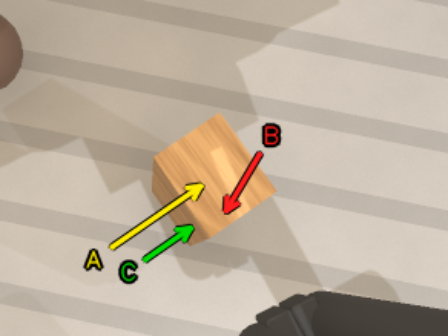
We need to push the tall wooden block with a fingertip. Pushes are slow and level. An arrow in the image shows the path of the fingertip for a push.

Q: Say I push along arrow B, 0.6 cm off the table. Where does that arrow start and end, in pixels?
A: From [259, 154] to [226, 210]

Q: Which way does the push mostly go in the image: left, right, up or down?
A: down

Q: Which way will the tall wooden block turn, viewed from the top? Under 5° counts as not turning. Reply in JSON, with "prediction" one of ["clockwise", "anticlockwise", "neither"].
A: {"prediction": "clockwise"}
